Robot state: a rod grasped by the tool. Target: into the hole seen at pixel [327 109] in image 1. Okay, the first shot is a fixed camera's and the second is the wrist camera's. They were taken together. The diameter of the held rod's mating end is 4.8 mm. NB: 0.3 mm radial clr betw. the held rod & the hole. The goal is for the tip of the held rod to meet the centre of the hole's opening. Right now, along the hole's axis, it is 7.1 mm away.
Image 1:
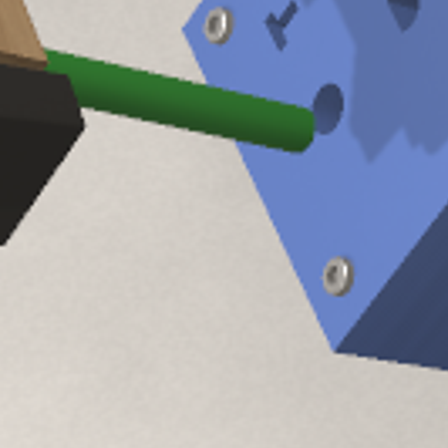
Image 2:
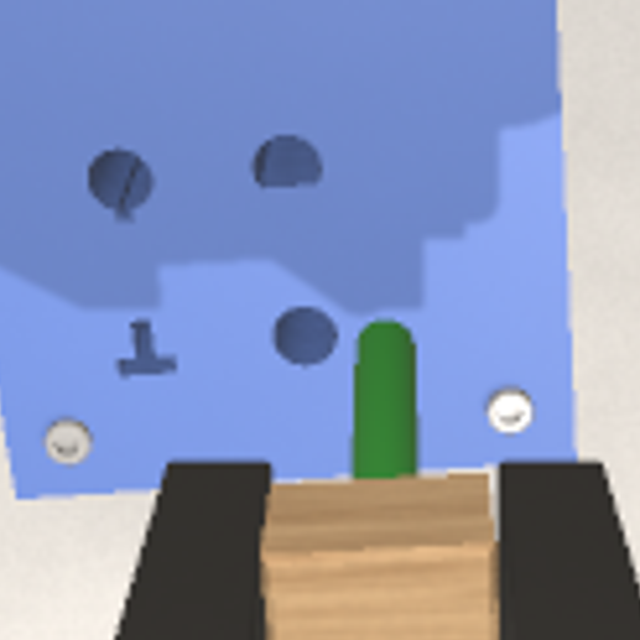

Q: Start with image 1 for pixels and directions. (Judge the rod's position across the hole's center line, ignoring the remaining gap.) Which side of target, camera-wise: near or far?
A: Near.

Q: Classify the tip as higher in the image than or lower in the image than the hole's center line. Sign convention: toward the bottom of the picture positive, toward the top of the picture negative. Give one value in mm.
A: 3

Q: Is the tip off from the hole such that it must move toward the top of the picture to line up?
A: yes
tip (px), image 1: x=302, y=130
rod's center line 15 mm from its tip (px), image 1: x=177, y=103
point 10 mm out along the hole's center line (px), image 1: x=247, y=90
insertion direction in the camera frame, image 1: [0.67, 0.11, 0.74]
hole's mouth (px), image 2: x=305, y=336
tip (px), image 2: x=385, y=345
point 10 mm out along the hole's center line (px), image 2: x=300, y=386
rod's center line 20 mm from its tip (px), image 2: x=385, y=460
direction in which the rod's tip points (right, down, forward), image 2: [0.00, -0.41, 0.91]
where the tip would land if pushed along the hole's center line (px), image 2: x=385, y=310
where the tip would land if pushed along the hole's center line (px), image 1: x=359, y=143

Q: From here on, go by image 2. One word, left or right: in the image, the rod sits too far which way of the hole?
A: right

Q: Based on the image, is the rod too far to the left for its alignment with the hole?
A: No
